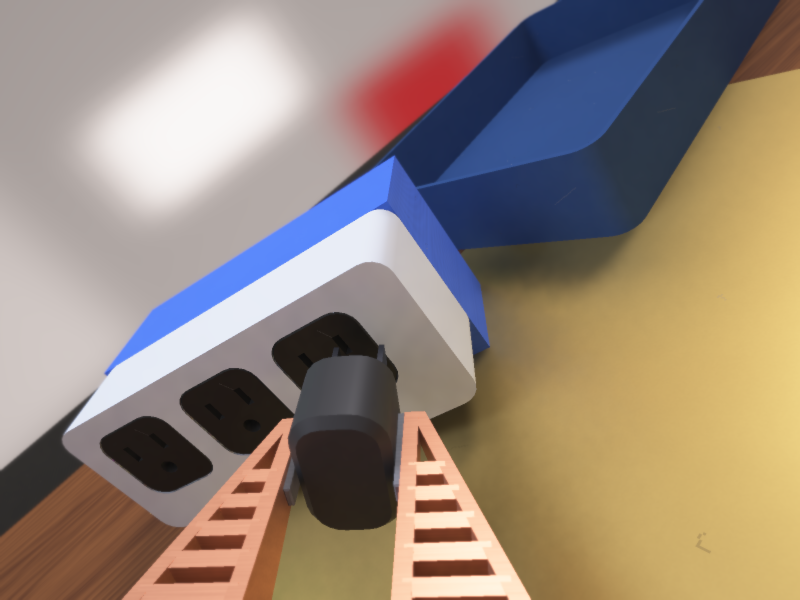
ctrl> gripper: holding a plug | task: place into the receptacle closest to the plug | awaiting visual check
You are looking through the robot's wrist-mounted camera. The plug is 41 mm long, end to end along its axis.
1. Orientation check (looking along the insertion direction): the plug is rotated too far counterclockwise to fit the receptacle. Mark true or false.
False
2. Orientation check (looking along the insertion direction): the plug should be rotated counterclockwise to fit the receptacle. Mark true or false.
True
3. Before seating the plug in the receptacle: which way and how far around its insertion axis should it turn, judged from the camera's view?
counterclockwise 27°
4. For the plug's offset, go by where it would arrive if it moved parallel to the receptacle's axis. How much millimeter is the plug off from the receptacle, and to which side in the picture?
8.2 mm to the right
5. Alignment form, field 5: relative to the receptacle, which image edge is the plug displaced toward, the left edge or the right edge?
Right edge
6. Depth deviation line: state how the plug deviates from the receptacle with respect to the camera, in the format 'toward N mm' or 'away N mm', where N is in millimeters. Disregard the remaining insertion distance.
toward 5.6 mm
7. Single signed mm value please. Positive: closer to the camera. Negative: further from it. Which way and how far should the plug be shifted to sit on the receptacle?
-5.6
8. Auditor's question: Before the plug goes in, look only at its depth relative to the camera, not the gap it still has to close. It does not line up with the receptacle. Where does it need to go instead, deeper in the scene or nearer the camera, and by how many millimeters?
Deeper in the scene, 5.6 mm
